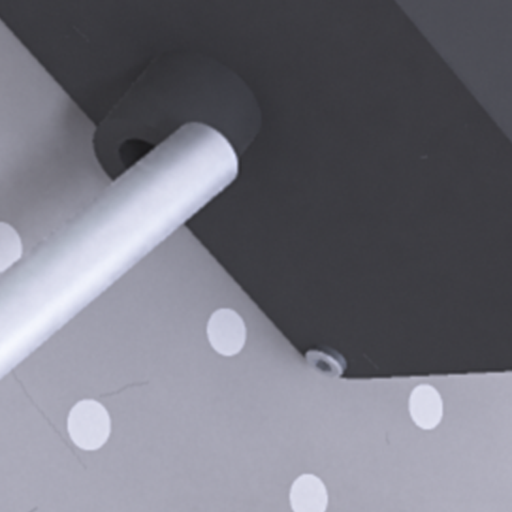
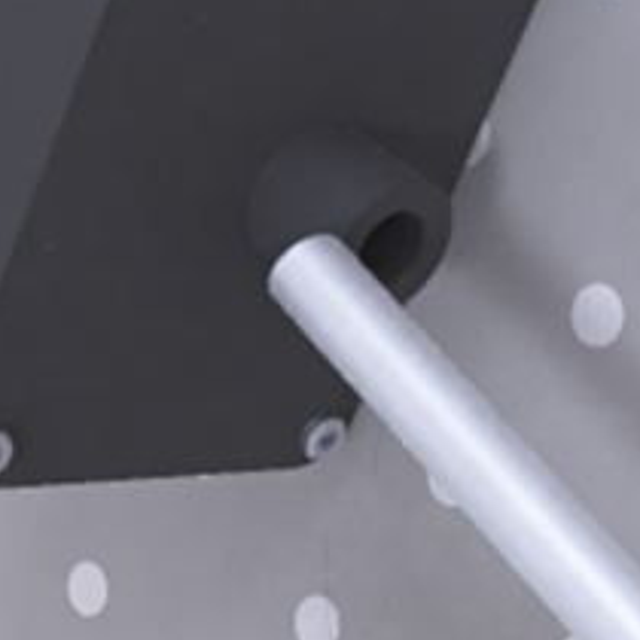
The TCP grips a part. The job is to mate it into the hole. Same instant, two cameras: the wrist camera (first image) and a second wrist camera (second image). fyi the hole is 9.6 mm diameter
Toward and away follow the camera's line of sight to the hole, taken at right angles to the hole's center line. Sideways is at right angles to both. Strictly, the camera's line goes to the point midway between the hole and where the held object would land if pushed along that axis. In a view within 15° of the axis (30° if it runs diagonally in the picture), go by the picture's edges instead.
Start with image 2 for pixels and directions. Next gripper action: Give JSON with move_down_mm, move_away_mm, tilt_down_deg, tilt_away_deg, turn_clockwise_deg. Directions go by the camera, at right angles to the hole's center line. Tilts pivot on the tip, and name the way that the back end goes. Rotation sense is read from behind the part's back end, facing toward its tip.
{"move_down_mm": -6.9, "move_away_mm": 14.0, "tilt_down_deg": -10, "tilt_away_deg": -4, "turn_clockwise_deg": 0}
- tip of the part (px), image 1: (206, 154)
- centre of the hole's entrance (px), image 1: (148, 167)
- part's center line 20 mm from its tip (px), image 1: (97, 245)
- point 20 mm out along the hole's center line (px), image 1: (64, 272)
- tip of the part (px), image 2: (306, 268)
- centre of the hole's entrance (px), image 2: (393, 251)
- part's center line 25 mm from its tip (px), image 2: (451, 428)
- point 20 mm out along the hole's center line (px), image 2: (519, 341)
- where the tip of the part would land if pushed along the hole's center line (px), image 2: (286, 253)
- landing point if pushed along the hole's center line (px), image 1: (219, 136)
